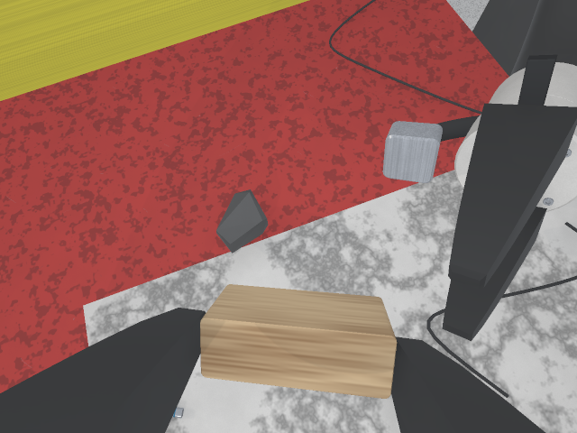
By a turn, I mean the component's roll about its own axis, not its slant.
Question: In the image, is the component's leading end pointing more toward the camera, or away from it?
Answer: Away

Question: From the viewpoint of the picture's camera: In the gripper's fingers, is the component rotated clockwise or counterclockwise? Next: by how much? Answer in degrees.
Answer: Counterclockwise, 4°

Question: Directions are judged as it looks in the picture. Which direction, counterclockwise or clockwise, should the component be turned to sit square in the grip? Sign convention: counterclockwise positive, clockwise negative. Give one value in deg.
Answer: -4
